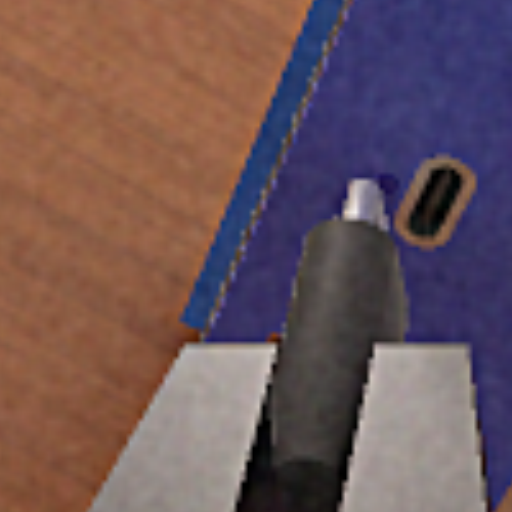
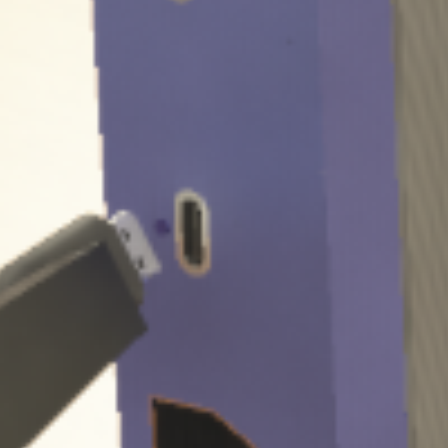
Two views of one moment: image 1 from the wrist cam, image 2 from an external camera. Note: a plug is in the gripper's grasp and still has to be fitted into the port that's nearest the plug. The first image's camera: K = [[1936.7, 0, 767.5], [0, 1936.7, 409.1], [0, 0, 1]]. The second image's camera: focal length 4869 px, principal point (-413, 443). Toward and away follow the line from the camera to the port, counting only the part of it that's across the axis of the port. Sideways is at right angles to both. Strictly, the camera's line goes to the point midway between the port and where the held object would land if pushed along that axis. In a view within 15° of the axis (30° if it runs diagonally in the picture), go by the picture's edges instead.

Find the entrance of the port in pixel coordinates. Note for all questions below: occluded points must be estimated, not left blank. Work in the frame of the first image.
(434, 202)
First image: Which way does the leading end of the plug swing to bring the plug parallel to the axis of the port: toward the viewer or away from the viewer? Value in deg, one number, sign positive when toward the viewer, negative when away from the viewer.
0
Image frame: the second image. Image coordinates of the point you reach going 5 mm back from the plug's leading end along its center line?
(117, 256)
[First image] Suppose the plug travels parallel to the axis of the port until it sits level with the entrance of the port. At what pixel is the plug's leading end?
(382, 184)
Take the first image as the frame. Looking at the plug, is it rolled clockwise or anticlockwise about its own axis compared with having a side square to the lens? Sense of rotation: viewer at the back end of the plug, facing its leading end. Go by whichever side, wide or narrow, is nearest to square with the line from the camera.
anticlockwise
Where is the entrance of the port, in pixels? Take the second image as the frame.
(192, 233)
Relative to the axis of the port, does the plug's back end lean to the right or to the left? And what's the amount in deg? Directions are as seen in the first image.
right, 5°
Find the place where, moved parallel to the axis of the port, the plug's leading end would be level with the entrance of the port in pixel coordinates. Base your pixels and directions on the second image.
(160, 229)
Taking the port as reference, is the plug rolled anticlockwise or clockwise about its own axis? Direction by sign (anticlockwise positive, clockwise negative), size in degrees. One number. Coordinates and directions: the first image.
27
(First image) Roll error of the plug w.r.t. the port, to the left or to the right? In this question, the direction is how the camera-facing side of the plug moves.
left
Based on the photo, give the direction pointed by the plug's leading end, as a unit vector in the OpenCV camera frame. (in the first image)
[0.00, -0.74, 0.68]
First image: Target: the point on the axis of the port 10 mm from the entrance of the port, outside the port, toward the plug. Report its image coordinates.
(409, 280)
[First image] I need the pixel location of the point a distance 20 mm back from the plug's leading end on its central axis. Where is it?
(333, 392)
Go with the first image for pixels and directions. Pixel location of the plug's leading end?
(370, 215)
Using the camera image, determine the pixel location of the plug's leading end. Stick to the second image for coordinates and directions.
(139, 241)
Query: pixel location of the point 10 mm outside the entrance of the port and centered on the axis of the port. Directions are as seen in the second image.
(141, 262)
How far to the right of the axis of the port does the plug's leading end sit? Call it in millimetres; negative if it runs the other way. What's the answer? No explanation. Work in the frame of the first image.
-4.6
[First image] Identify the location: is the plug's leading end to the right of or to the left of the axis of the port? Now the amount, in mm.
left, 4.6 mm
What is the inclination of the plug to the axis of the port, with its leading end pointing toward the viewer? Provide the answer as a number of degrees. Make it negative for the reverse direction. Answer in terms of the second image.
-4
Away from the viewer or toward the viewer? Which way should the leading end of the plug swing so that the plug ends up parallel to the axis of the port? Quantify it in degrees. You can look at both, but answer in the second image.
toward, 4°
